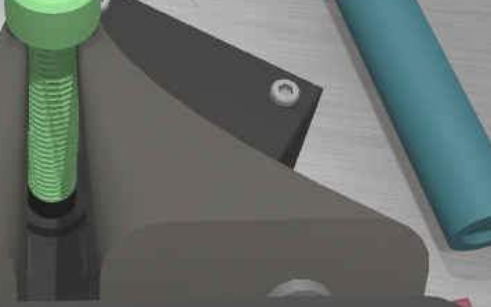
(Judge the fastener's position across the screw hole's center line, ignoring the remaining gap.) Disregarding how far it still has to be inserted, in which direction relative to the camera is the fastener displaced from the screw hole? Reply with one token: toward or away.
toward
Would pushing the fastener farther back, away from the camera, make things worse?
No
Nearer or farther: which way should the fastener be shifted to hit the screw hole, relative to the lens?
Farther
